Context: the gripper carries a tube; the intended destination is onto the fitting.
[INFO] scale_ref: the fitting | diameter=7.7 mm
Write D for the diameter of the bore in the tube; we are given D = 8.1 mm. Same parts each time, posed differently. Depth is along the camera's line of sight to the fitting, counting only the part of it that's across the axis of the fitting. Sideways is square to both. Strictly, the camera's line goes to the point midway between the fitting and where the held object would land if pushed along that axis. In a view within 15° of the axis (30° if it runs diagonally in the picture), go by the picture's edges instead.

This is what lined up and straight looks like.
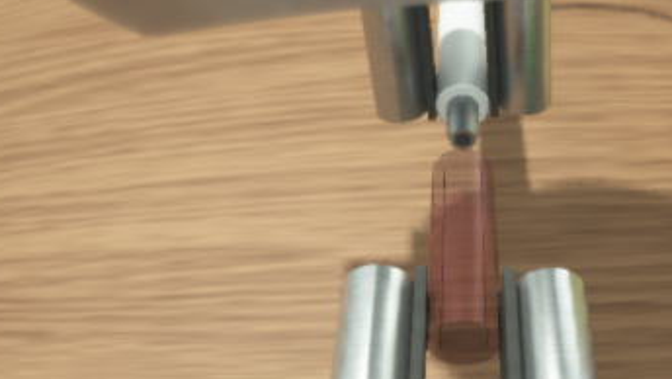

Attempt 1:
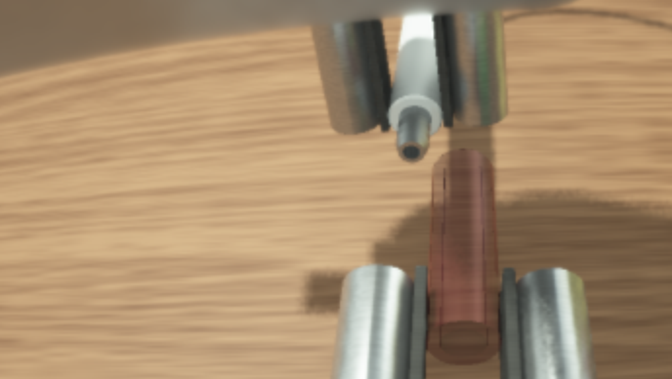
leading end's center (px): (463, 171)
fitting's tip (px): (411, 152)
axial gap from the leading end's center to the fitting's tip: 6 mm

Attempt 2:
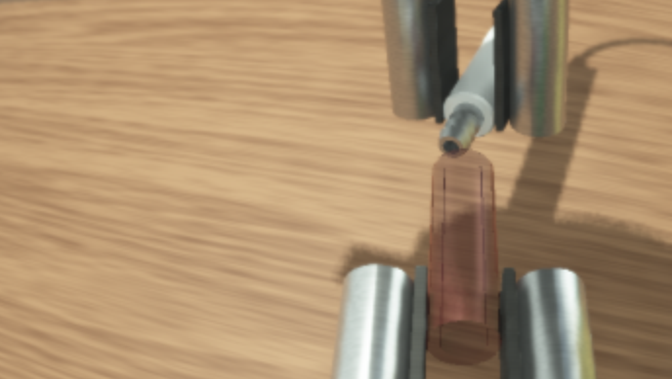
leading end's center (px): (463, 171)
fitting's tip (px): (451, 147)
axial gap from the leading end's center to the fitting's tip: 7 mm

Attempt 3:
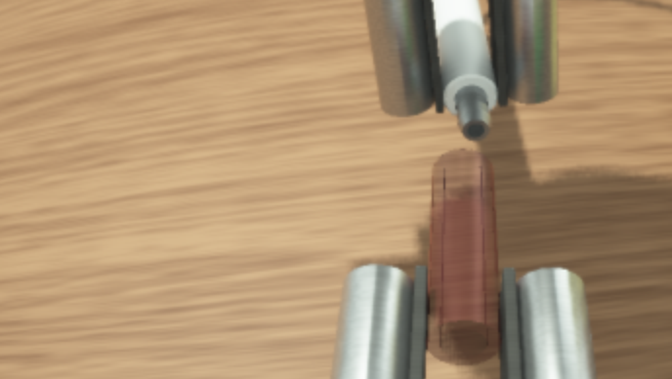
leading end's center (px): (463, 171)
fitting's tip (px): (475, 130)
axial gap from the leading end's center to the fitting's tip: 10 mm

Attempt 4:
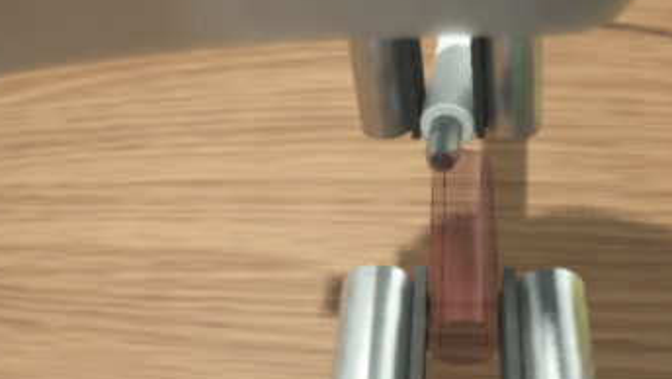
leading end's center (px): (463, 171)
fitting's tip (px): (440, 161)
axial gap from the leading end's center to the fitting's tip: 3 mm

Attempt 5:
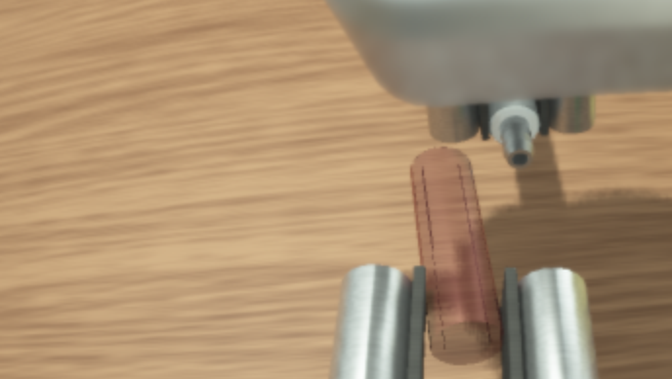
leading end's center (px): (440, 169)
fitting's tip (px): (520, 159)
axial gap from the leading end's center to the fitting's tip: 15 mm

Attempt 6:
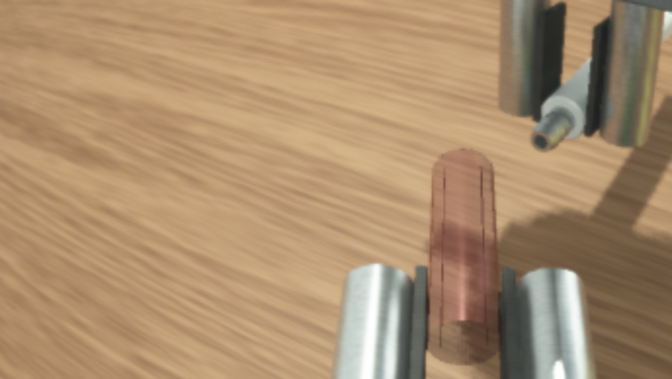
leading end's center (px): (463, 171)
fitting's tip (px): (540, 141)
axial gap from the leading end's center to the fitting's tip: 32 mm

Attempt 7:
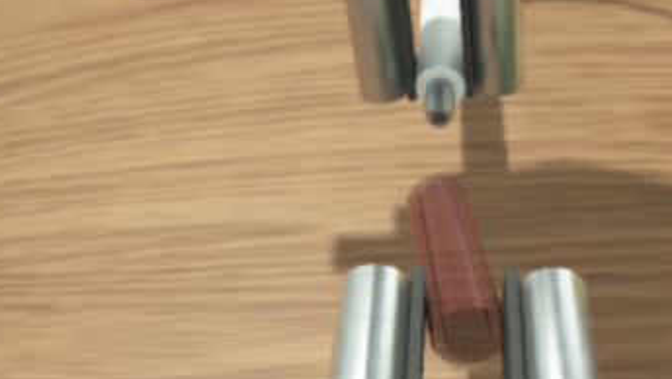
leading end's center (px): (437, 200)
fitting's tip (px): (439, 118)
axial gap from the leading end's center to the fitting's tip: 25 mm
